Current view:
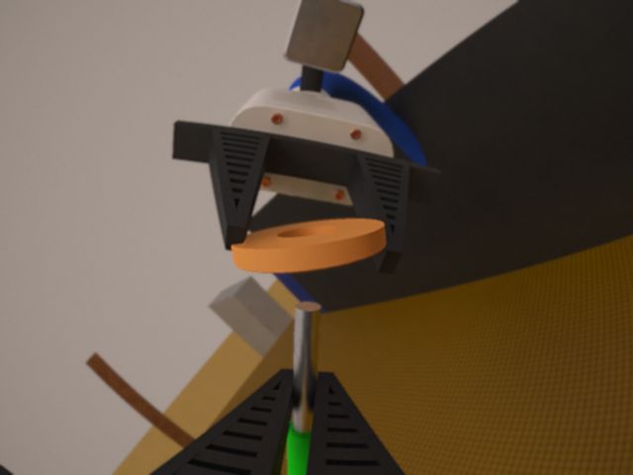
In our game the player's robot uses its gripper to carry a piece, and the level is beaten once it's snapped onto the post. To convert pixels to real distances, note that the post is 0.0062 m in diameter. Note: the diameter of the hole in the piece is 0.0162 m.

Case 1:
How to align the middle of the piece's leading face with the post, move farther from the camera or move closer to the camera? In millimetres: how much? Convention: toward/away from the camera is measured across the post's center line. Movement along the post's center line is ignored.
12.0 mm closer
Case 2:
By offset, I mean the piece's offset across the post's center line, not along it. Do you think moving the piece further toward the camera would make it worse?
No
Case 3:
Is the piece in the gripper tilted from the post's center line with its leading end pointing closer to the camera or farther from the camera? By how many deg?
1° farther
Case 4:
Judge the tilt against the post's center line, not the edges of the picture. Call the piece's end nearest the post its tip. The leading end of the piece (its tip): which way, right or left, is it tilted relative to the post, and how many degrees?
Right, 10°
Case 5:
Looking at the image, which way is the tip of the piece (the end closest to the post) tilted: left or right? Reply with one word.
right
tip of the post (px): (308, 306)
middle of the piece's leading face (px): (309, 251)
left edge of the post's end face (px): (295, 305)
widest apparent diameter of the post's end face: 26 px
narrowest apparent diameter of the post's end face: 9 px
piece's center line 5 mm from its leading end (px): (307, 232)
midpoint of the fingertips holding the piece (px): (315, 251)
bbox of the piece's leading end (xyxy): [234, 235, 385, 273]
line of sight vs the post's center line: 69°
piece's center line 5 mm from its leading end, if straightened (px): (310, 232)
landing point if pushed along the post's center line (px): (308, 290)
